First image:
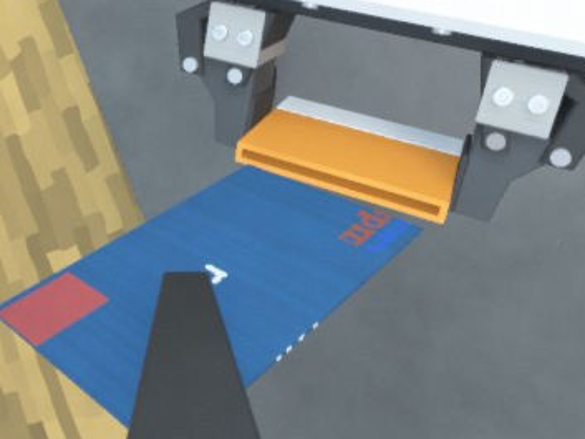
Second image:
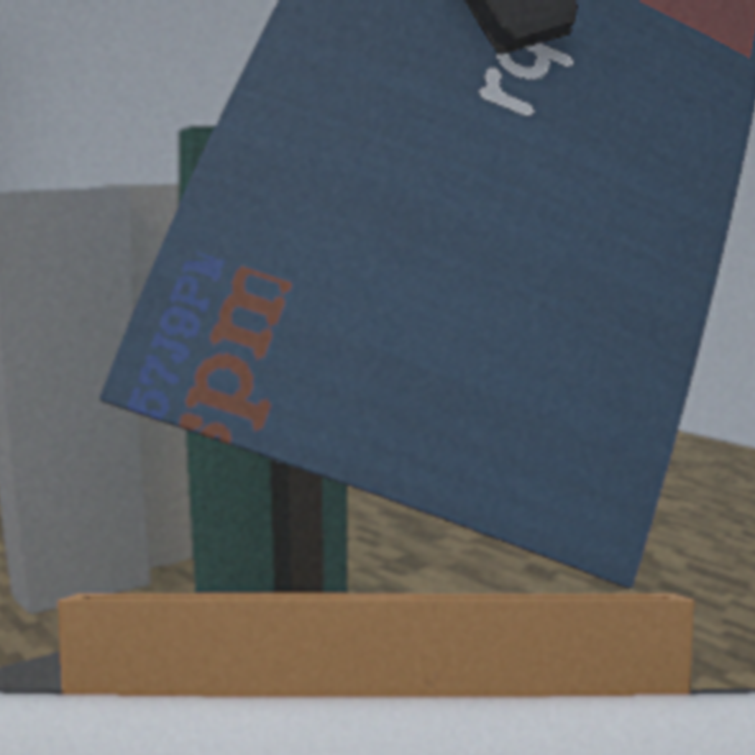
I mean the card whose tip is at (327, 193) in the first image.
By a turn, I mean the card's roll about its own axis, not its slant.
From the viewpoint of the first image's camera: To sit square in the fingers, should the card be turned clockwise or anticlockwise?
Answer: Anticlockwise
